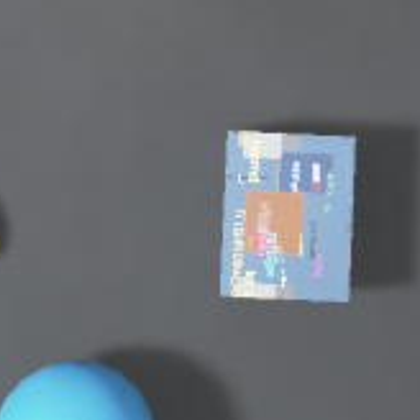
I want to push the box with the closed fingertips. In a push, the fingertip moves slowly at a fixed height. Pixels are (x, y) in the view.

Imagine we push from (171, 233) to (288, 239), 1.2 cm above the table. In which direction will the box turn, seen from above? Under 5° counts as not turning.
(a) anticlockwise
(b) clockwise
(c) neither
a
